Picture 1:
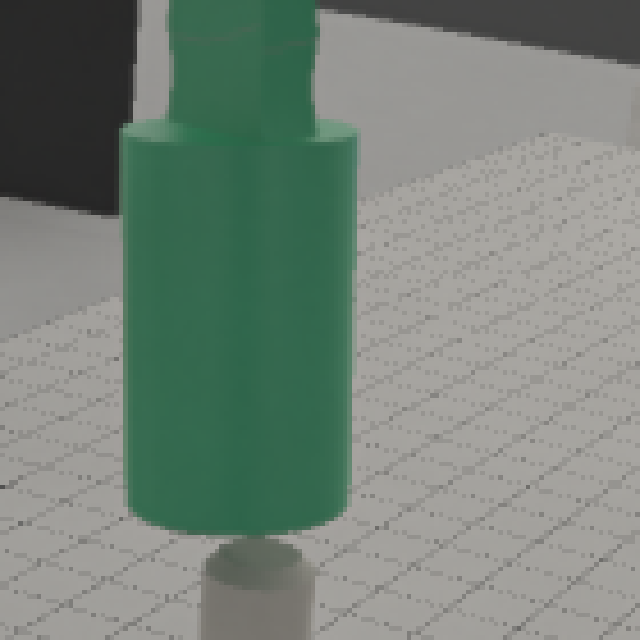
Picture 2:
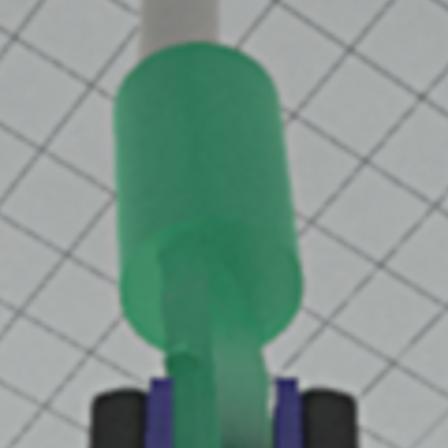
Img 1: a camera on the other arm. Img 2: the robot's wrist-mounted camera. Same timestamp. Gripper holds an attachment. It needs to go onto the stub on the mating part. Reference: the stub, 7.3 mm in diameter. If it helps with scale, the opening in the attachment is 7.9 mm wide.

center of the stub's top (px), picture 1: [261, 553]
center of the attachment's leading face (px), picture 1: [237, 504]
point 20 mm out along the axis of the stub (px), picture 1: [285, 249]
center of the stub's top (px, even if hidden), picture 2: [176, 92]
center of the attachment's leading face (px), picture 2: [196, 111]
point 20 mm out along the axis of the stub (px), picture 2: [172, 221]
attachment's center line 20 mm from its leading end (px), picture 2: [209, 260]
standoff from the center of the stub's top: 3 mm
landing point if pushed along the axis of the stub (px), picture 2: [197, 91]
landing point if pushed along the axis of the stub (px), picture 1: [234, 553]

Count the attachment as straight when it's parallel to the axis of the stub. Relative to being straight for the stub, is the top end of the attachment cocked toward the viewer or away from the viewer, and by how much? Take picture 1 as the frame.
Away from the viewer, 4°

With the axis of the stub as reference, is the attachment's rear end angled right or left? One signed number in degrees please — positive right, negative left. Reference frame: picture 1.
-4

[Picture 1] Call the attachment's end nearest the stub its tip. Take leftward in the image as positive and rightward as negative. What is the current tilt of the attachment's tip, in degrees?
-4°

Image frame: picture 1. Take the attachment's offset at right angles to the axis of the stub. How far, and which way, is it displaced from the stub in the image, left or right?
2 mm left

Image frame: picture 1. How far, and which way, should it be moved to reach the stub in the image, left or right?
2 mm right

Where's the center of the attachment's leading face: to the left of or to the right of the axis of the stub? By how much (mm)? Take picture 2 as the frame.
2 mm right

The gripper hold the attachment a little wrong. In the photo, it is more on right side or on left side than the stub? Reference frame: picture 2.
Right side
